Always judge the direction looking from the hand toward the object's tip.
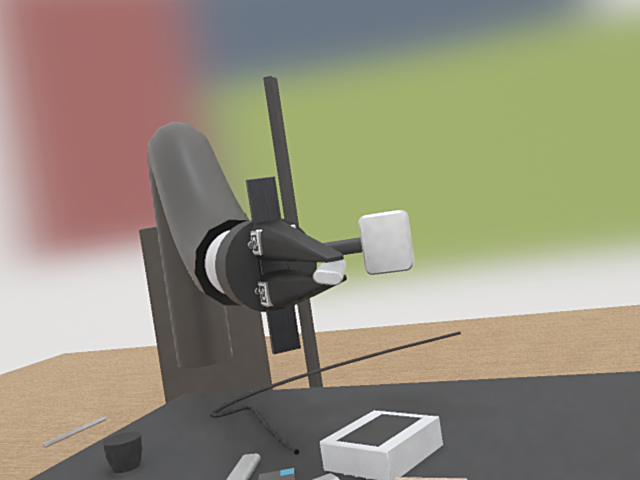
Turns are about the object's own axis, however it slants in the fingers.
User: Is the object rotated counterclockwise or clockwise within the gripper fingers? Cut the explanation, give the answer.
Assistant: Counterclockwise
